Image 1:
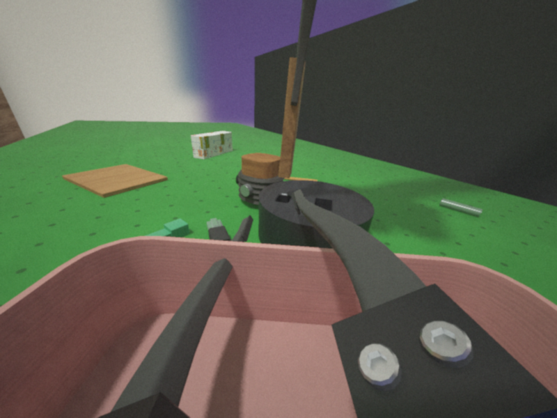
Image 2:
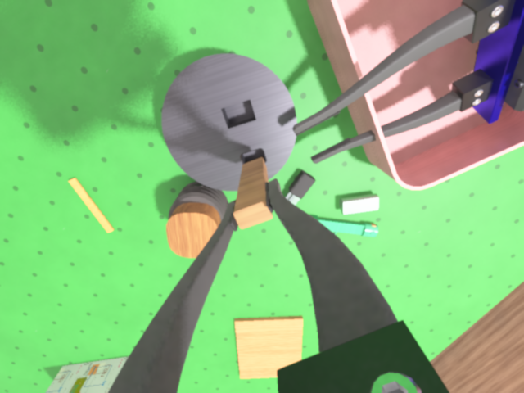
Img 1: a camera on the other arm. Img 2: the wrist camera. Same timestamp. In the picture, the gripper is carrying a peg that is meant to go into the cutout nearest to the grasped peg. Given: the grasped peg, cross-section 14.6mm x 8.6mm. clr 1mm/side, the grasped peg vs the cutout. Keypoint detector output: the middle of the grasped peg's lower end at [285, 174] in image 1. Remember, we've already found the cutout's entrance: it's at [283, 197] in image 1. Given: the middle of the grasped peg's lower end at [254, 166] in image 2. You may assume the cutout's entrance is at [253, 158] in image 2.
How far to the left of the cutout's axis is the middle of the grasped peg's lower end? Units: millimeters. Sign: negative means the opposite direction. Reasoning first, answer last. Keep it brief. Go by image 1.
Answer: Leading end at [285, 174], cutout at [283, 197]
Gap along the axis ≈ 19.9 mm
Pushed straight in, it lands at [283, 198]
Its miss has a component of 0.2 px left
Scale that way ≈ 1.22 px/mm
Offset = 0.2 / 1.22 = 0.2 mm
Answer: 0.2
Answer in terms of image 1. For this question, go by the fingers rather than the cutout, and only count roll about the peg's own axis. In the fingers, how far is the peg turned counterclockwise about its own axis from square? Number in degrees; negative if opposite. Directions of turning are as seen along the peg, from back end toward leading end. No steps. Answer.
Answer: -8
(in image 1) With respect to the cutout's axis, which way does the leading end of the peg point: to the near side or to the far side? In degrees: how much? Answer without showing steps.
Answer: Far side, 1°
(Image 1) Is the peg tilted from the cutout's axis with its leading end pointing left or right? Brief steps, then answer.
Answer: Leading end at [285, 174]
30 mm back along its center line: [289, 134]
If it were straight, that would be at [288, 133]
The difference has a component of 1.5 px right
At about 1.41 px/mm, that's 1.5 / 1.41 = 1.1 mm
Its back end leans asin(1.1 / 30) = 2° that way, so its leading end points left
Answer: Left
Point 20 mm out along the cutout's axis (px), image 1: [285, 174]
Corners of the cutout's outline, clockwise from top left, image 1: [279, 193], [291, 195], [287, 202], [274, 200]
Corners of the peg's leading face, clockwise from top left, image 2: [241, 164], [262, 156], [267, 168], [246, 176]
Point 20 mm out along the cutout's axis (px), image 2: [253, 167]
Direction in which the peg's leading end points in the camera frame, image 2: [-0.02, -0.38, 0.93]
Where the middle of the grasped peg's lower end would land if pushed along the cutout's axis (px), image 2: [254, 158]
